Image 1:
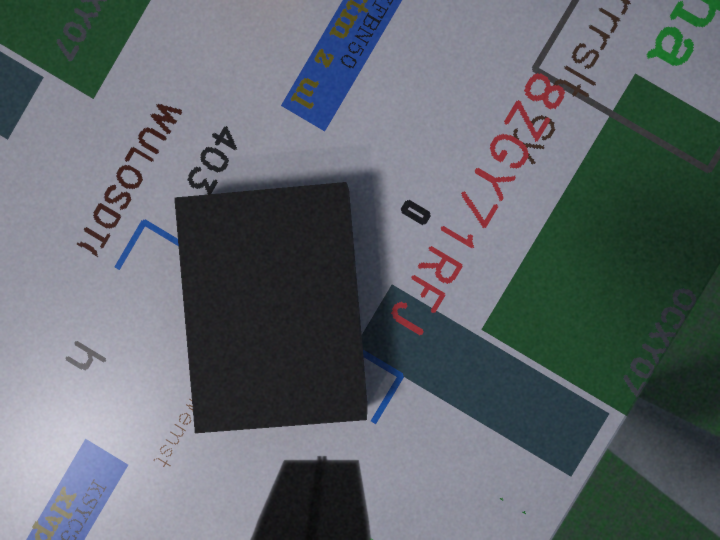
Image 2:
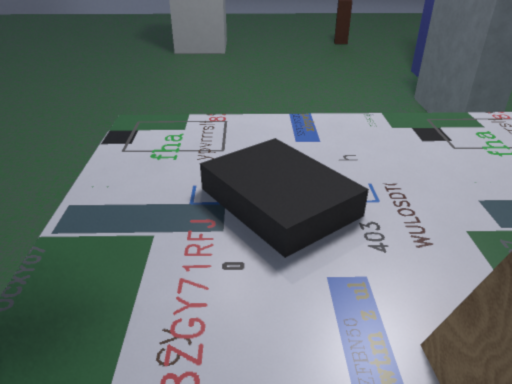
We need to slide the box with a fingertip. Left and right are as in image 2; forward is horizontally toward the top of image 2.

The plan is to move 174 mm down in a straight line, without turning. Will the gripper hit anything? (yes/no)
yes
